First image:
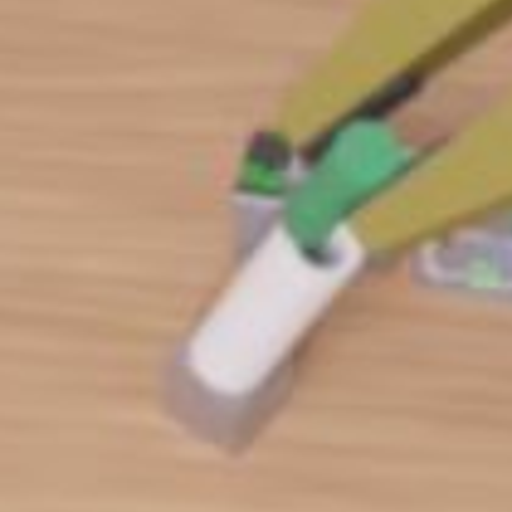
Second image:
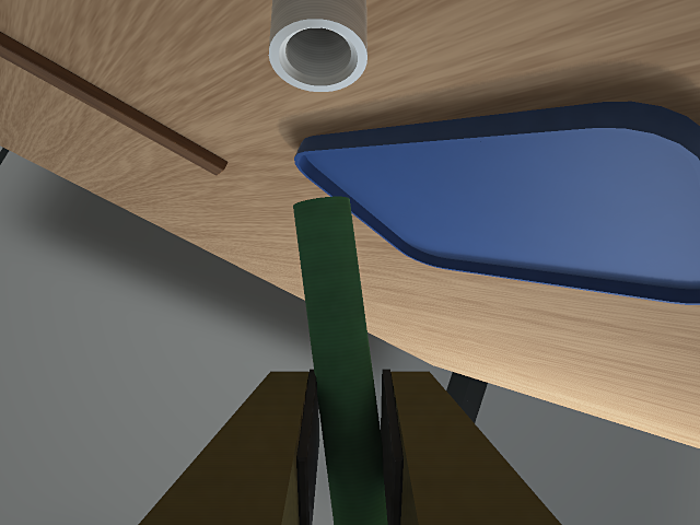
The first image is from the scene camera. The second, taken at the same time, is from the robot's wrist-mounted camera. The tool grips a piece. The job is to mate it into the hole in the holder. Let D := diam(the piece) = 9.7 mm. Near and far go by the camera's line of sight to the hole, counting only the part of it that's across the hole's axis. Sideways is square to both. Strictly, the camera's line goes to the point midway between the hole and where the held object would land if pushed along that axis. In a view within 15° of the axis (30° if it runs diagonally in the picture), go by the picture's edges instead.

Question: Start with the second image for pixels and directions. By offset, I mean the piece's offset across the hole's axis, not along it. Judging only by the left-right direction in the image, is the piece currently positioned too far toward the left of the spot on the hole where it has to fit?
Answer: No
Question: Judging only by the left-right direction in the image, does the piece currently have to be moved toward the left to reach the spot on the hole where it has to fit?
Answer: Yes
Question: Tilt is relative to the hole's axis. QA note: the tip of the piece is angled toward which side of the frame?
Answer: Left
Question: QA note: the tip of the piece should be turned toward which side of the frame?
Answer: Right
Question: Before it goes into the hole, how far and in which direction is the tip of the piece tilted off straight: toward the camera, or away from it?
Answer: 17° toward the camera
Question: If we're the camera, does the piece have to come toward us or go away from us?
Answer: toward us
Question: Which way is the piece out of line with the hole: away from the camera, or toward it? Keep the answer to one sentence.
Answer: It is out of line away from the camera.
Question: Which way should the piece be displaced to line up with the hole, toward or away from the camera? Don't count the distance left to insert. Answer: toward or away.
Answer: toward
